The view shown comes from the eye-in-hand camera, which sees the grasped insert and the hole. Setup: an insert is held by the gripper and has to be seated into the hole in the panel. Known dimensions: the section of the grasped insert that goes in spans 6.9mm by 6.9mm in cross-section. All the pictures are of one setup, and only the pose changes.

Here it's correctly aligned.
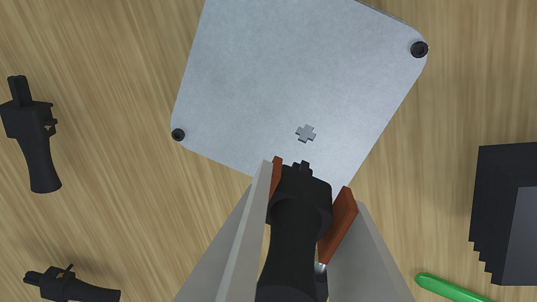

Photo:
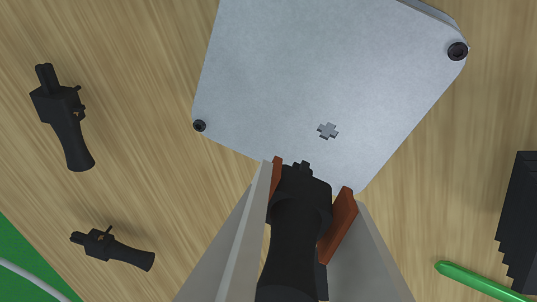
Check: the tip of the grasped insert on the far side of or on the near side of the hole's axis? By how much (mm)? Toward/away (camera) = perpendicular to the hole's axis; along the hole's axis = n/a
0.4 mm to the near side

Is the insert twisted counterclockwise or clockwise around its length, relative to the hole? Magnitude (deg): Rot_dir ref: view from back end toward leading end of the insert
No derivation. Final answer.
1 degree clockwise

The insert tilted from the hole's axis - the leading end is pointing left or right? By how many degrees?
4 degrees left

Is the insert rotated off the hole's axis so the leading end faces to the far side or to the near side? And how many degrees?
11 degrees to the far side

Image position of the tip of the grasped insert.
(301, 168)

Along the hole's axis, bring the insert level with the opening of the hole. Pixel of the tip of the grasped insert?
(312, 127)

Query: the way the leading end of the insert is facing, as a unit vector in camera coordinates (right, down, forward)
[0.14, -0.45, 0.88]

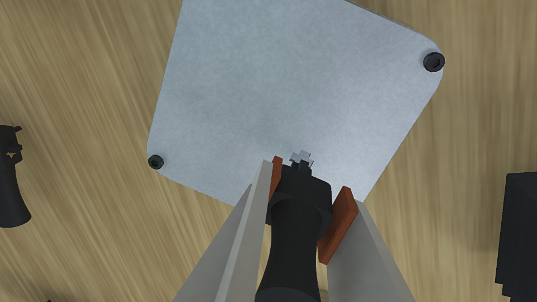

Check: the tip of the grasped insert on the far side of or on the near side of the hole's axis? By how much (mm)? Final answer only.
0.1 mm to the near side

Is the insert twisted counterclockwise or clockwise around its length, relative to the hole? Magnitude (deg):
1 degree clockwise

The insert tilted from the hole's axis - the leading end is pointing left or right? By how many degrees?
2 degrees left

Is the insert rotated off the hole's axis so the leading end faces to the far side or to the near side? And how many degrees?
2 degrees to the near side

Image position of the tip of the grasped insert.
(300, 167)

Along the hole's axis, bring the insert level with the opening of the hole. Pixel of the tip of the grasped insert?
(301, 160)

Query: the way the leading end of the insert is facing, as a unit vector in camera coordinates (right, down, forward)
[0.13, -0.46, 0.88]

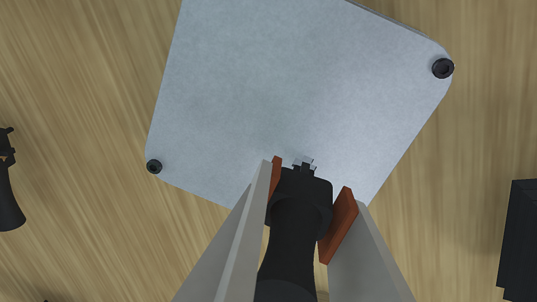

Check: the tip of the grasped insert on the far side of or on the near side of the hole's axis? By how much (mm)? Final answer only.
0.3 mm to the far side

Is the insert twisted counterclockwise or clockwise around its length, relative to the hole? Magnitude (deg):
7 degrees counterclockwise

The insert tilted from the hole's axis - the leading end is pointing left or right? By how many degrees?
1 degree right

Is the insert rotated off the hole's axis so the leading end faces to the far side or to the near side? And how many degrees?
2 degrees to the far side

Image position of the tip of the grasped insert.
(303, 170)

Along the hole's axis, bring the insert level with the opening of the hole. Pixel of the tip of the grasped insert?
(303, 167)

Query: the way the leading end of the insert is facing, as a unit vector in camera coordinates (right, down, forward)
[0.16, -0.42, 0.89]

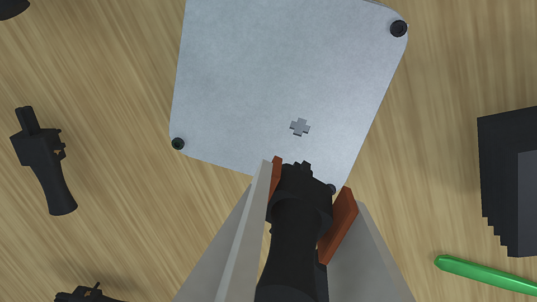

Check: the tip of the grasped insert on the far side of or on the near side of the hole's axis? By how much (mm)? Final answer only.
1.6 mm to the far side

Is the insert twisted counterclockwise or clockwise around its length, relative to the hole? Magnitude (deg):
14 degrees clockwise

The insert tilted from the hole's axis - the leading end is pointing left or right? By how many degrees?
0 degrees

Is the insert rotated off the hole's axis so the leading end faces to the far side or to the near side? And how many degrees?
0 degrees

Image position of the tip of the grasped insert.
(302, 168)

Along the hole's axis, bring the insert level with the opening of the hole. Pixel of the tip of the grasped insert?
(306, 131)

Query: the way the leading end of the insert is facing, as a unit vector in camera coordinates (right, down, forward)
[0.14, -0.45, 0.88]
